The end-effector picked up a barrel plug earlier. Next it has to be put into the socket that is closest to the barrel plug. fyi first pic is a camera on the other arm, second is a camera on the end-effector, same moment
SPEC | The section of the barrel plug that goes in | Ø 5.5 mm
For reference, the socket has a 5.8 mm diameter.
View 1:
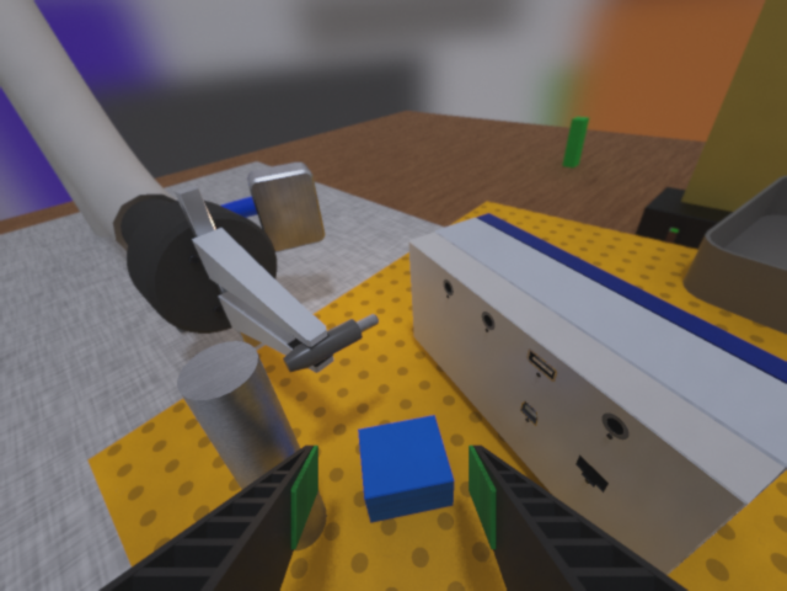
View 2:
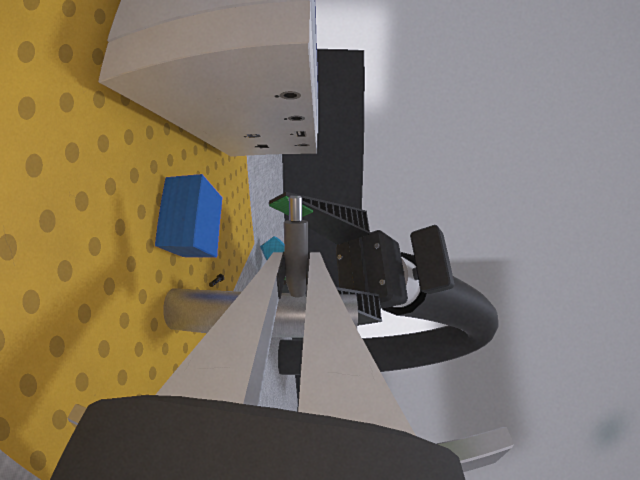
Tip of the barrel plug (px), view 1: (376, 318)
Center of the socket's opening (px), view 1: (448, 287)
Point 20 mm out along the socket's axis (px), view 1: (414, 300)
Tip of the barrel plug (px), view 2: (295, 195)
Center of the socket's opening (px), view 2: (290, 95)
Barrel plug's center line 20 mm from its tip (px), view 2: (296, 242)
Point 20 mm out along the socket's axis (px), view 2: (289, 139)
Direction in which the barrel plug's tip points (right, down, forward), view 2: [0.00, -0.97, -0.25]
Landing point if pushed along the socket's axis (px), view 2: (296, 98)
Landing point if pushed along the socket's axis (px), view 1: (453, 288)
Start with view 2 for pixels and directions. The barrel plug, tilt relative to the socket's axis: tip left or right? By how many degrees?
1° left
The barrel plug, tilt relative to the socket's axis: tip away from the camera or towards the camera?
Towards
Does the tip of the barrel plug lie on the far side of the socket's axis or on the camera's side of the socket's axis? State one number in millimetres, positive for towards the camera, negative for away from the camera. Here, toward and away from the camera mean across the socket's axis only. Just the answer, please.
-4
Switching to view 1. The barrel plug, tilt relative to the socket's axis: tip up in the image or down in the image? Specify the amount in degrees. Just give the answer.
5° up
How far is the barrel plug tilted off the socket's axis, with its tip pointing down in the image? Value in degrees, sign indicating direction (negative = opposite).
-5
